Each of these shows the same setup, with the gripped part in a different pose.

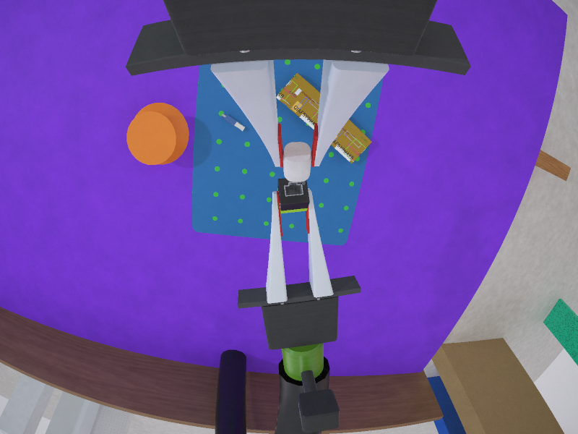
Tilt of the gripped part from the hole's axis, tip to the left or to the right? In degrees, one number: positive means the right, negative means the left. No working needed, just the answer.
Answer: 3
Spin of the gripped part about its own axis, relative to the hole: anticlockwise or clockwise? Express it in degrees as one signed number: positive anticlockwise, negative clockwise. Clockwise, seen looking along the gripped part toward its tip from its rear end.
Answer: -7
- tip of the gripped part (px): [296, 180]
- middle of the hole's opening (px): [293, 190]
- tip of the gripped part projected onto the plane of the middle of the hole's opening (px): [295, 185]
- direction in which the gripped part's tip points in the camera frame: [0.01, 0.26, 0.97]

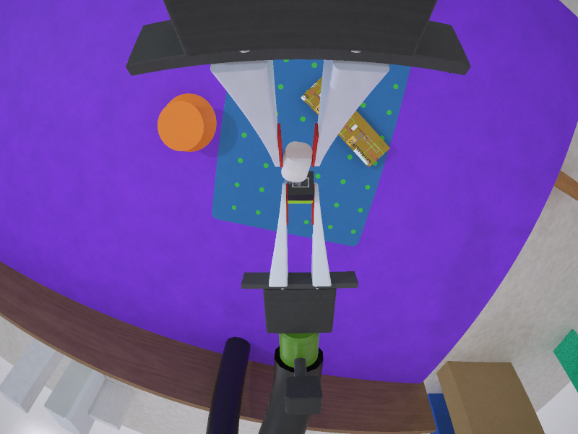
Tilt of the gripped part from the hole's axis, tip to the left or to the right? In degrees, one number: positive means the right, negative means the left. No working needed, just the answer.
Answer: -5
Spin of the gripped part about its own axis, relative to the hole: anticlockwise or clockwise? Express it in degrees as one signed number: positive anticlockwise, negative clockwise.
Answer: -8
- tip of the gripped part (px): [292, 180]
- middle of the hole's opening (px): [300, 182]
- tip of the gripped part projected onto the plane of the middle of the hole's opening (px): [292, 193]
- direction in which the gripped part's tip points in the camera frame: [-0.07, 0.26, 0.96]

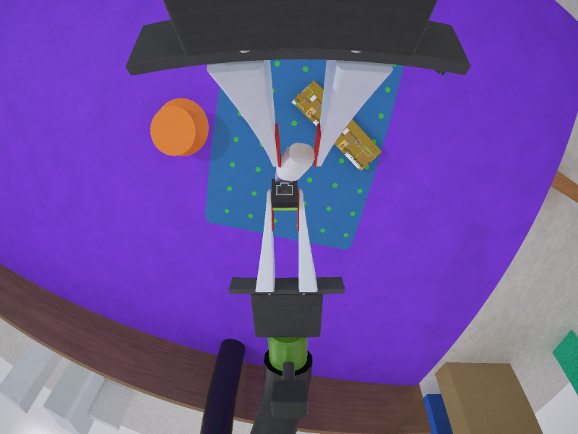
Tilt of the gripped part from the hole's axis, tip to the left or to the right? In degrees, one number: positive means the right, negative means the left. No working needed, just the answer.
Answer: -16
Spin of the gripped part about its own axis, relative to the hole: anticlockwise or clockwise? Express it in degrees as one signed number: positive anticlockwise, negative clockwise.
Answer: 0
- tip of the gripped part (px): [283, 177]
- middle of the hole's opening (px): [284, 189]
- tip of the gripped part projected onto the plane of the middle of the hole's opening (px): [284, 192]
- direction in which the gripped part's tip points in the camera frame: [-0.27, 0.20, 0.94]

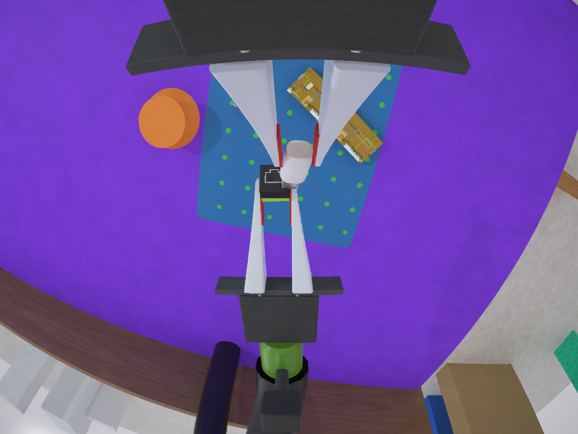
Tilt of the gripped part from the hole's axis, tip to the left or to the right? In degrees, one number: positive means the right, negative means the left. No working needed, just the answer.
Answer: -9
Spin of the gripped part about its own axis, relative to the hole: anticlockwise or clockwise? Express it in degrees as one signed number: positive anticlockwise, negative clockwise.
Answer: 0
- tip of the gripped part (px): [289, 184]
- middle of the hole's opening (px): [274, 177]
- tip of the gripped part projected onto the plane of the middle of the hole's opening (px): [289, 185]
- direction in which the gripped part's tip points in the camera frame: [-0.13, 0.36, 0.92]

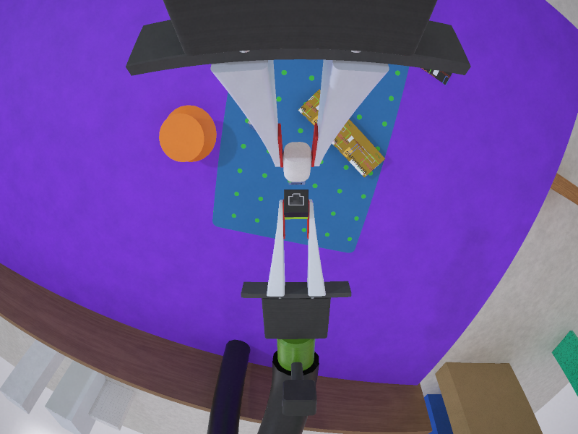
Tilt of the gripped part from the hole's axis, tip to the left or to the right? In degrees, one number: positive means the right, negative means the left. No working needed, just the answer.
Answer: 0
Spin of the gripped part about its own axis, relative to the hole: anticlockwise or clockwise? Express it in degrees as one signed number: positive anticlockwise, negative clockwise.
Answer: 0
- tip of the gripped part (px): [296, 180]
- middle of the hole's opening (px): [296, 200]
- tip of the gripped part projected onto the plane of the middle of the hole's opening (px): [296, 200]
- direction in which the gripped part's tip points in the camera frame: [0.01, 0.26, 0.97]

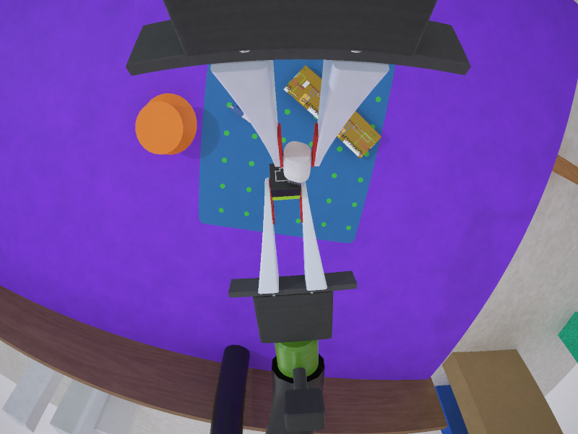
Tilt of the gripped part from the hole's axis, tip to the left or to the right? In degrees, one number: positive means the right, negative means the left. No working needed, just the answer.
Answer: 0
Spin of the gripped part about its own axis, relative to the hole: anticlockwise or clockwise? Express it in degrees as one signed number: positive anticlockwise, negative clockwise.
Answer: -21
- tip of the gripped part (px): [296, 180]
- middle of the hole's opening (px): [284, 175]
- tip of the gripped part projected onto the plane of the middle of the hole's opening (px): [296, 180]
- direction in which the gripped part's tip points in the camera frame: [0.01, 0.26, 0.97]

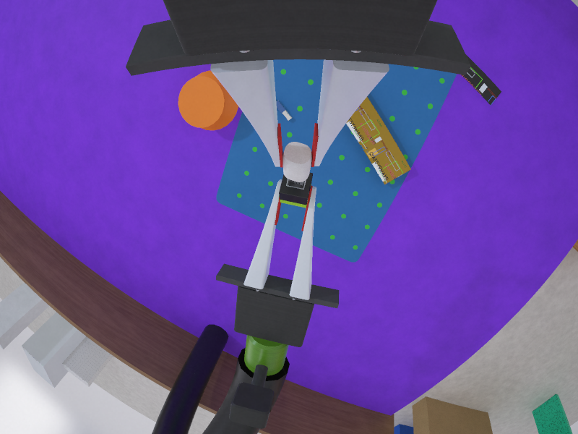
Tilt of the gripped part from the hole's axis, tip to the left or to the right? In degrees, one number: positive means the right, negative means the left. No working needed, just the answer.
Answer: -1
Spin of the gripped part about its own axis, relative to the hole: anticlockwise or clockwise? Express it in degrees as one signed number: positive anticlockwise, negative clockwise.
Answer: -6
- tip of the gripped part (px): [296, 178]
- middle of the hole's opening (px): [296, 182]
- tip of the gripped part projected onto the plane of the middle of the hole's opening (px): [296, 182]
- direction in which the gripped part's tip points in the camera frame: [0.00, 0.22, 0.98]
